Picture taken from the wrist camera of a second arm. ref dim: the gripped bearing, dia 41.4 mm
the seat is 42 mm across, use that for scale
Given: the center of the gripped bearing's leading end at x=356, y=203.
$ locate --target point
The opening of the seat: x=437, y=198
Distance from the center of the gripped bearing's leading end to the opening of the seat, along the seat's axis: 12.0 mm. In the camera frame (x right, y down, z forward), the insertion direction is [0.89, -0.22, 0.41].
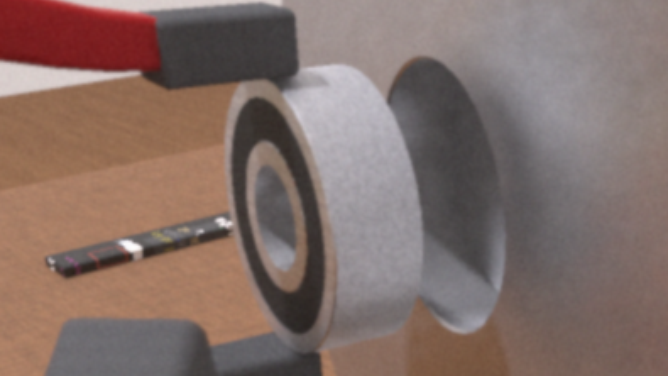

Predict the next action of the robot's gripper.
Swing the gripped bearing's rear end 4° further from the camera, pivoting on its leading end. Shift the gripped bearing 1 mm toward the bottom of the picture and 3 mm nearer to the camera. Then guide it straight in.
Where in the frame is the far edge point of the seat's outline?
x=388, y=206
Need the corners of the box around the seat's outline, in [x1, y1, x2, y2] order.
[382, 59, 503, 330]
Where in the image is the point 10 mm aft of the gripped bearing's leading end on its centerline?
x=296, y=214
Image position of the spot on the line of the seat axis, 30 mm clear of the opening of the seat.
x=250, y=232
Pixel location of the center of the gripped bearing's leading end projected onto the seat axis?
x=365, y=211
